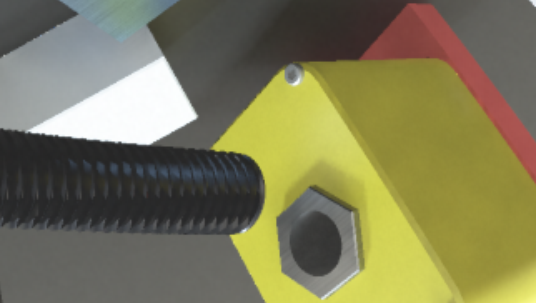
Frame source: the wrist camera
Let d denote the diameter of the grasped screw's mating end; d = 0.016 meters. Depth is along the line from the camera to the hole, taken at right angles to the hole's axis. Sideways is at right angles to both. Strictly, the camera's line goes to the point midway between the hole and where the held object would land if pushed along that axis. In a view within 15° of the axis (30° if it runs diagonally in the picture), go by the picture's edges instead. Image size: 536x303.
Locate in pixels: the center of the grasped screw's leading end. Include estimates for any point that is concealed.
(238, 193)

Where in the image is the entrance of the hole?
(315, 243)

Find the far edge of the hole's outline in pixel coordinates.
(290, 248)

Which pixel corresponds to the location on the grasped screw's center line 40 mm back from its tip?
(56, 183)

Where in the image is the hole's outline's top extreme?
(308, 211)

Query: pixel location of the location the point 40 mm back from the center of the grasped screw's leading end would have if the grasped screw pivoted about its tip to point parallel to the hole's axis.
(59, 219)

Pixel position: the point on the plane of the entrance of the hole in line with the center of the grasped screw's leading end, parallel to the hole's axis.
(390, 165)

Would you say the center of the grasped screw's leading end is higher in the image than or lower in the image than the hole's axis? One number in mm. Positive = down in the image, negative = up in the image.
-14.3

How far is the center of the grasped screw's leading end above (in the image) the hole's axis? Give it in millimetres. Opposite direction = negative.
14.3

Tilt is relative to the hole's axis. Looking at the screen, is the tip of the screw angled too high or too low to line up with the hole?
Too low

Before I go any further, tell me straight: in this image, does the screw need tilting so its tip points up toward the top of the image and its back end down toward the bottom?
Yes

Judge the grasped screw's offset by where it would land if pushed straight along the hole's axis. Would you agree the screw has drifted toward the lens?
Yes

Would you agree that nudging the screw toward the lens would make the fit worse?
Yes
